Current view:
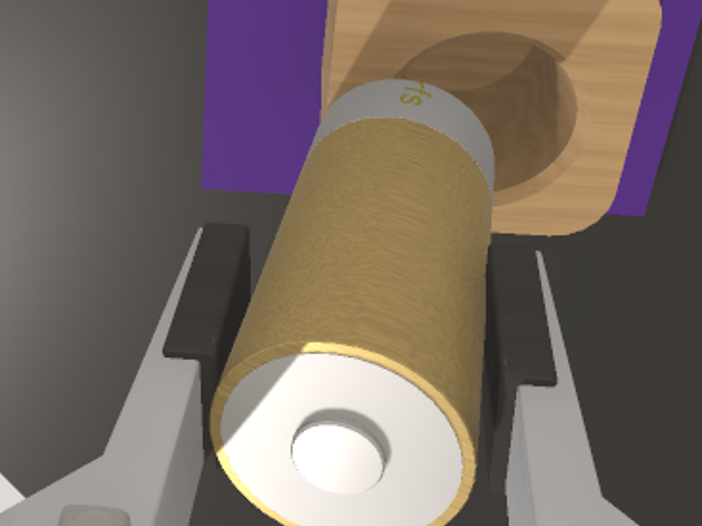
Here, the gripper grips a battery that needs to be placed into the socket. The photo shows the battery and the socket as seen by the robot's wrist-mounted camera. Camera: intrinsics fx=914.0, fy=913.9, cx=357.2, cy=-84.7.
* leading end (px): (403, 157)
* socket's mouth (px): (483, 124)
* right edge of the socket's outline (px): (579, 108)
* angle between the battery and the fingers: 6 degrees
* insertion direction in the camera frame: [-0.02, -0.41, 0.91]
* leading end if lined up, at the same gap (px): (487, 140)
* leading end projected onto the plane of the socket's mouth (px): (401, 141)
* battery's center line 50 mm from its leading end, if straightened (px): (429, 401)

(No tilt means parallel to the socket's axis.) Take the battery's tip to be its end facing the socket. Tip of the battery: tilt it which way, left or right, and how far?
10° to the left

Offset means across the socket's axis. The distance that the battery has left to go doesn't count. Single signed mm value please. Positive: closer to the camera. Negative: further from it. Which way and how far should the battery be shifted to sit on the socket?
1

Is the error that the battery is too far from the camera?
Yes

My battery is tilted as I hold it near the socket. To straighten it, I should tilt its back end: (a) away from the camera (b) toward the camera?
a
